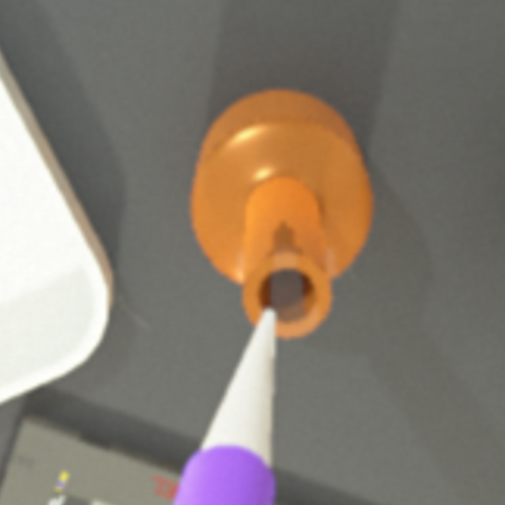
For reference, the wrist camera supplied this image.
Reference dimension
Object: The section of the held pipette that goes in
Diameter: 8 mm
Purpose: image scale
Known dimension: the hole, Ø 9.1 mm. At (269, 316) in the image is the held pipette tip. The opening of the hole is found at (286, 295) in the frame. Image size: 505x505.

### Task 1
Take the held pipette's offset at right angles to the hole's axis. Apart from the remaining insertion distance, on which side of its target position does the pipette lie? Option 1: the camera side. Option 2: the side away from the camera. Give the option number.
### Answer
1
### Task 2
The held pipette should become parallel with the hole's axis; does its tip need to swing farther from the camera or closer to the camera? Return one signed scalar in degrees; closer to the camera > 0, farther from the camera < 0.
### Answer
-1
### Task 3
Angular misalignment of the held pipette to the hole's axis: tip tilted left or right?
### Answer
right
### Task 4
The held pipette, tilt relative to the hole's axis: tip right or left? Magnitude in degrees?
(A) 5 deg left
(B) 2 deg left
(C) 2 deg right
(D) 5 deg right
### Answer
D
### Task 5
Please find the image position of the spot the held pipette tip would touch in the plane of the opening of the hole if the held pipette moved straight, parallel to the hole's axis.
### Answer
(268, 271)
